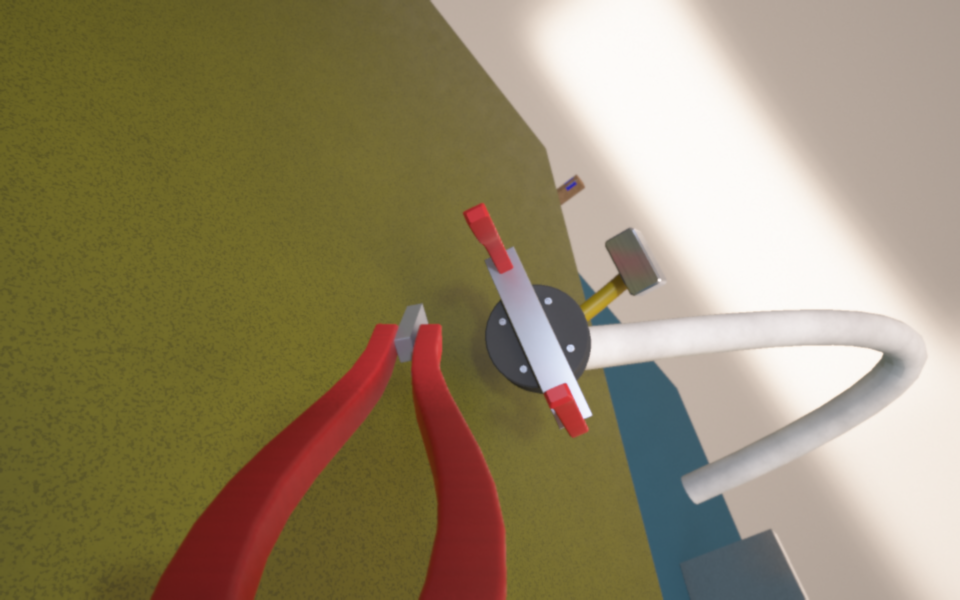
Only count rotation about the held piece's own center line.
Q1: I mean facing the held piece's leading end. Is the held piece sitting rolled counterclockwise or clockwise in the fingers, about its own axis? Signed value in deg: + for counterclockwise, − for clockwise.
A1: -13
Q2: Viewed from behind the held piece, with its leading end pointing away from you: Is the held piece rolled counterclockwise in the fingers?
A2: yes
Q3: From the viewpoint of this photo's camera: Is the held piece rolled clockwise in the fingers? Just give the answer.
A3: no
